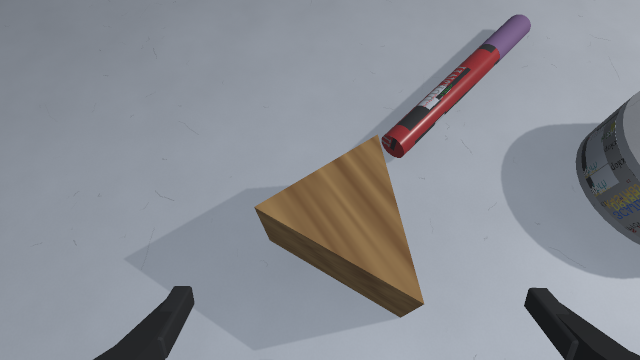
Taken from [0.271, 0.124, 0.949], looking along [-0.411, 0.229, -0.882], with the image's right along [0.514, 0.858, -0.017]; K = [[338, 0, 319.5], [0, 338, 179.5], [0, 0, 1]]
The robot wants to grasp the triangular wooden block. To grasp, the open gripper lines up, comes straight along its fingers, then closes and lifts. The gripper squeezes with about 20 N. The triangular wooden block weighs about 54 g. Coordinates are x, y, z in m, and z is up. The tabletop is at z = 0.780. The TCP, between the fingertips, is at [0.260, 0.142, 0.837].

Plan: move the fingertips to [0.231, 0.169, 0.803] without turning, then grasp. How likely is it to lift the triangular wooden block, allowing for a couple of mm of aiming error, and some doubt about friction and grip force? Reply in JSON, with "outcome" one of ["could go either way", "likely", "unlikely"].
{"outcome": "could go either way"}

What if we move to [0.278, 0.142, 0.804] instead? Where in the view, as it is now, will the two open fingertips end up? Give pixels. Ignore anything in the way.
[240, 349] and [513, 351]

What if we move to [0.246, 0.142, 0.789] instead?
[218, 284] and [446, 286]
